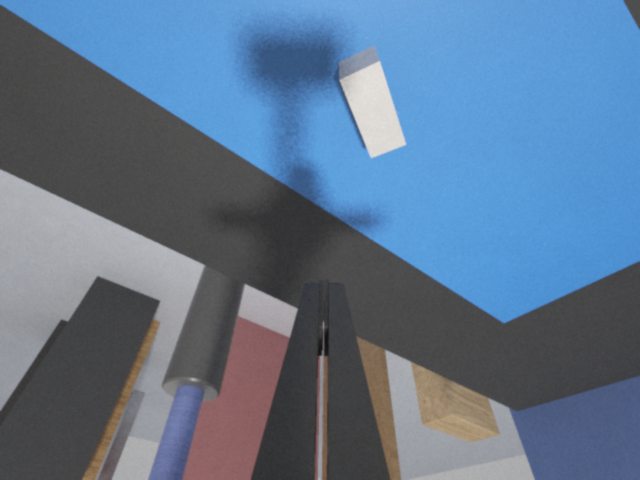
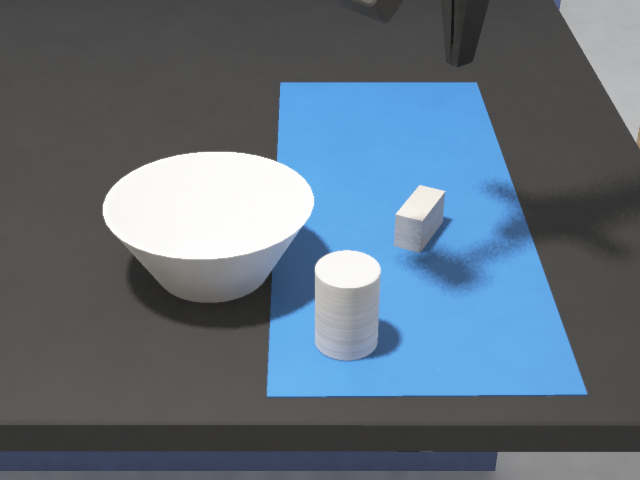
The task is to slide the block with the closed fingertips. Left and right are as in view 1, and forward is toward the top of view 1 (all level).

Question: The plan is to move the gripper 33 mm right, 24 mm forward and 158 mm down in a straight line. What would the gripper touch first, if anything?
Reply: The block
